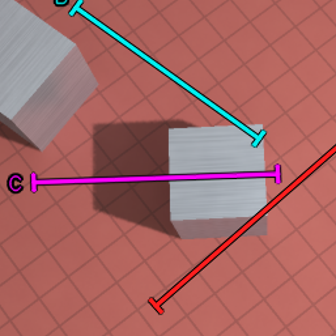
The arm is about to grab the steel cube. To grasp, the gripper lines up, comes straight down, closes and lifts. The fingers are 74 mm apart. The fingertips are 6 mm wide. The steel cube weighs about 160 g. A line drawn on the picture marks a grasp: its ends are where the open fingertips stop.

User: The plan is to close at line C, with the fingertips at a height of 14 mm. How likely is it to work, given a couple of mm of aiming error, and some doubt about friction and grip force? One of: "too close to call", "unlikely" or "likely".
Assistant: likely
